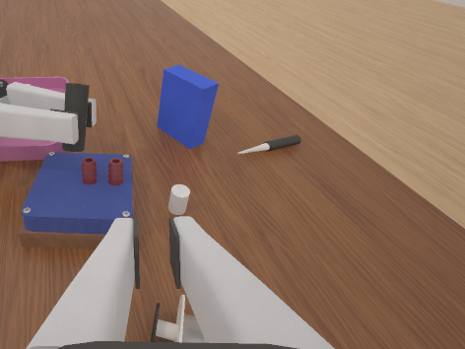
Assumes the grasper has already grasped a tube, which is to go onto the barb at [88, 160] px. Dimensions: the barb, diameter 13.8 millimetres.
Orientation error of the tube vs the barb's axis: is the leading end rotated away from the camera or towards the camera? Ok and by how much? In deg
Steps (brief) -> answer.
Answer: If it were straight, the tube would be seen about 62° from end-on
It's seen about 76° from end-on
Its rear end leans 76 - 62 = 14° away from the camera, so its leading end points towards the camera
Answer: 14 deg towards

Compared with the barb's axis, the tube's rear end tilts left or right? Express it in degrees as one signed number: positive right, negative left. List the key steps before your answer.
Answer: Leading end at (73, 149)
50 mm back along its center line: (77, 89)
If it were straight, that would be at (69, 92)
The difference has a component of 7.5 px right
At about 1.27 px/mm, that's 7.5 / 1.27 = 5.9 mm
Its rear end leans asin(5.9 / 50) = 7° that way, so its leading end points left
Answer: 7
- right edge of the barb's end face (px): (94, 160)
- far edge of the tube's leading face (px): (73, 146)
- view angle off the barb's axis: 59 deg
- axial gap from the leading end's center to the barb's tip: 11.3 mm
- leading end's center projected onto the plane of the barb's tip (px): (74, 160)
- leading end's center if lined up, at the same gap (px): (88, 149)
